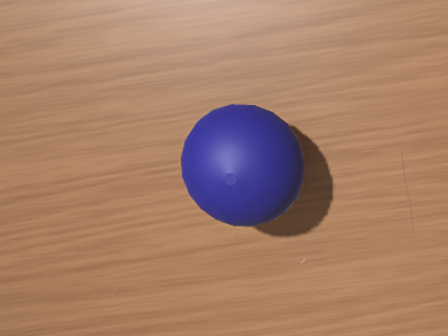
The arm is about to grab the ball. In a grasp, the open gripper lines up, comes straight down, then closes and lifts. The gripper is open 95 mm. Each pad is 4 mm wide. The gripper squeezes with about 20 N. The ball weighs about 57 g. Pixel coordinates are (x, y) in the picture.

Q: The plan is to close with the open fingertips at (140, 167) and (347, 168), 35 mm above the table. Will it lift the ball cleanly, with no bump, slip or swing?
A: Yes
